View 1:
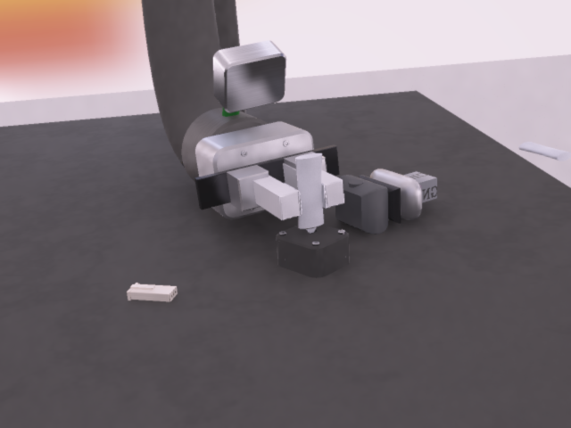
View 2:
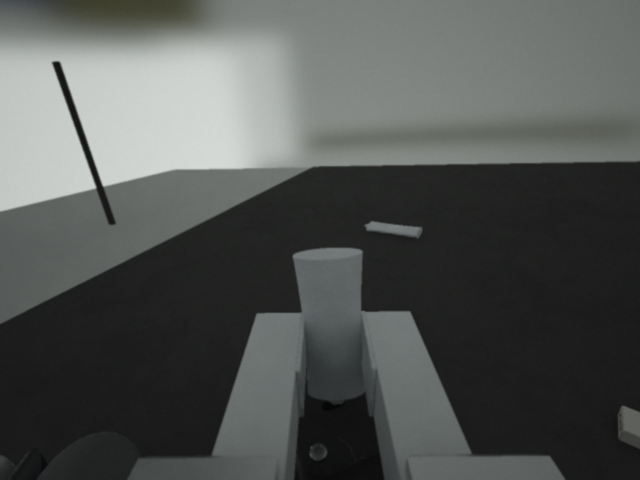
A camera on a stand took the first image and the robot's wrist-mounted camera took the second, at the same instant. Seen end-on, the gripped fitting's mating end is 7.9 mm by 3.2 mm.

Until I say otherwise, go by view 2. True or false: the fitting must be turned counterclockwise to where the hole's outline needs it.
True

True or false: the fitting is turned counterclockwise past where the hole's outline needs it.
False

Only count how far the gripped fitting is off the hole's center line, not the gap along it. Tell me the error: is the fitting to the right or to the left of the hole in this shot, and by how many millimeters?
To the right, 1 millimeter

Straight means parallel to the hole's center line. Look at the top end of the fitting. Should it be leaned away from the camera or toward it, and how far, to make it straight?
Toward the camera, 2 degrees
